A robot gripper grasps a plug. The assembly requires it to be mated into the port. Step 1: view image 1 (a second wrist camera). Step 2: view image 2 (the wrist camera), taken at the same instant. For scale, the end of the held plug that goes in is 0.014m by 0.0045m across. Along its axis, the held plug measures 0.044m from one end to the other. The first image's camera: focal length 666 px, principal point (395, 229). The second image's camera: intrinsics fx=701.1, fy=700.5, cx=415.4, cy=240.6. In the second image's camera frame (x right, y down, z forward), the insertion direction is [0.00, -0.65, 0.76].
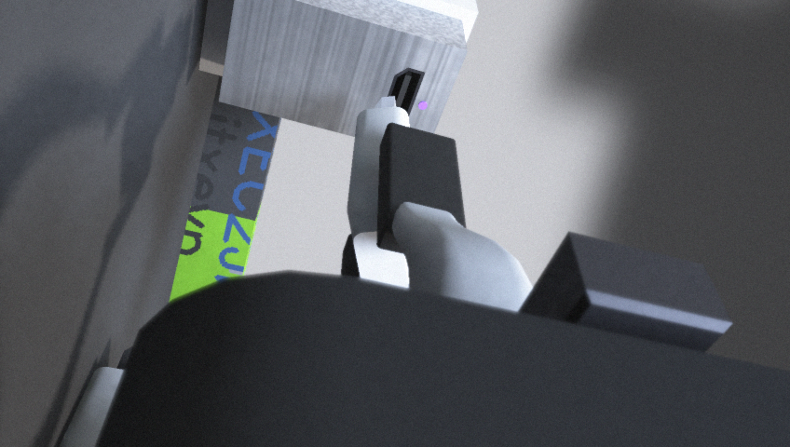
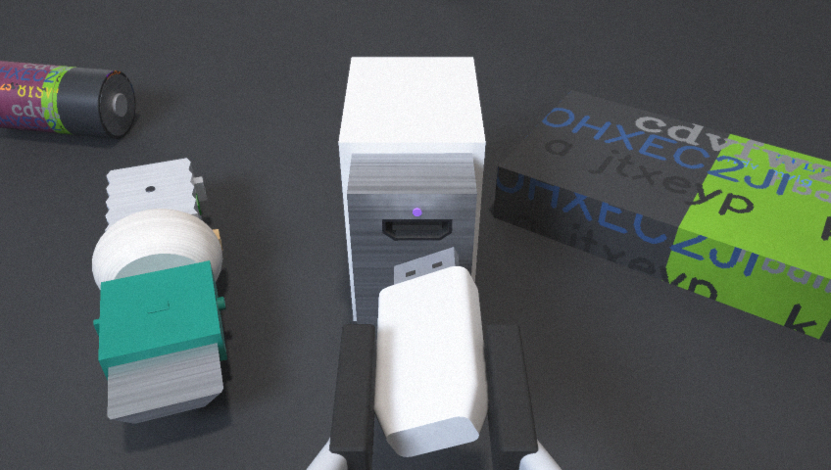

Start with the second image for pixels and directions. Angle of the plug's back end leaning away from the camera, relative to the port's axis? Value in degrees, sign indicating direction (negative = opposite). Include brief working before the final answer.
Leading end at (427, 262)
30 mm back along its center line: (430, 371)
If it were straight, that would be at (429, 370)
The difference has a component of 1.0 px further from the camera
At about 3.45 px/mm, that's 1.0 / 3.45 = 0.3 mm
Its back end leans asin(0.3 / 30) = 1° that way, so its leading end points nearer to the camera
Final answer: 1
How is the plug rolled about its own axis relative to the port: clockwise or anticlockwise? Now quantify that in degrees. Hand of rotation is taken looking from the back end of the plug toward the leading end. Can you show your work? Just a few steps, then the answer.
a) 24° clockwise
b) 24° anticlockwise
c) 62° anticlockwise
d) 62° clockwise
Across its leading end, its midline runs from (398, 272) to (457, 253)
Matched to the port, that would run from (395, 262) to (459, 262)
So it's rolled about 24° anticlockwise
Final answer: b
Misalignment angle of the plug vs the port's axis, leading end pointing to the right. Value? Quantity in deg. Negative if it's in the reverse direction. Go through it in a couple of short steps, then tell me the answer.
Leading end at (427, 262)
30 mm back along its center line: (430, 371)
If it were straight, that would be at (429, 370)
The difference has a component of 0.7 px to the right
At about 5.37 px/mm, that's 0.7 / 5.37 = 0.1 mm
Its back end leans asin(0.1 / 30) = 0° that way
Final answer: 0
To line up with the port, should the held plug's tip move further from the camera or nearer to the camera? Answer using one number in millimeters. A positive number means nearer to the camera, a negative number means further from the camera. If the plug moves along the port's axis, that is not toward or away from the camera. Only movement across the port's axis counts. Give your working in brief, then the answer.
The second image: leading end at (427, 262), port at (417, 229)
The first image: leading end at (388, 124), port at (400, 98)
Let g be the gap along the axis, d the offset away from the second image's camera, and s the offset to the right in the second image
s ≈ 2.2 mm
In the second image it looks 7.2 mm out along the axis: 0.63 g + 0.77 d - 0.01 s = 7.2
In the first image it looks -2.8 mm across the axis (right is positive): -0.96 d - 0.29 s = -2.8
Solving: g = 8.7 mm, d = 2.3 mm
Final answer: 2.3
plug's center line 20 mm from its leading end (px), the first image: (385, 179)
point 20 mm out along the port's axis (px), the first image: (401, 148)
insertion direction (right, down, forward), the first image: [0.00, -0.65, 0.76]
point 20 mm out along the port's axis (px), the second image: (417, 292)
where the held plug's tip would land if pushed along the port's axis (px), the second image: (427, 237)
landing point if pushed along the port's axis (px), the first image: (388, 104)
